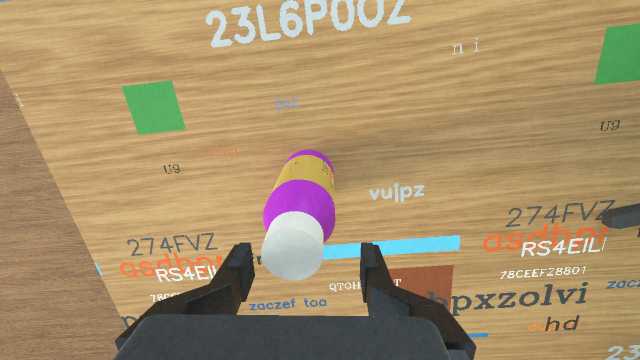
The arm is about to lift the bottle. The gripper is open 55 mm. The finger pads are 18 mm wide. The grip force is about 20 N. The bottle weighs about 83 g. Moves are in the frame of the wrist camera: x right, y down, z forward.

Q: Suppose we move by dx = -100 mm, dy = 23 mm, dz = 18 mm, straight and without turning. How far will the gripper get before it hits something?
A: About 22 mm

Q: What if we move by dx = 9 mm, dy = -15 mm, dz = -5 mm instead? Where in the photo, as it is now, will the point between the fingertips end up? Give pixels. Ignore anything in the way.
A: (323, 233)

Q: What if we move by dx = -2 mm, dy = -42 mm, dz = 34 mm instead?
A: (305, 178)

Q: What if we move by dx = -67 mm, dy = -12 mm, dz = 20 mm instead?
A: (193, 229)

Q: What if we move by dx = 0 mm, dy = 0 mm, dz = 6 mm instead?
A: (306, 256)

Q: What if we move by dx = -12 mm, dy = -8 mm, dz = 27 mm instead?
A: (289, 234)

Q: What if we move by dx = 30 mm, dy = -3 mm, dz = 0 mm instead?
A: (365, 254)

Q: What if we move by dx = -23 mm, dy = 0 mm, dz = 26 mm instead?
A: (271, 247)

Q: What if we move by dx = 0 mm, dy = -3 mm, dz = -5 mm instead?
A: (305, 255)
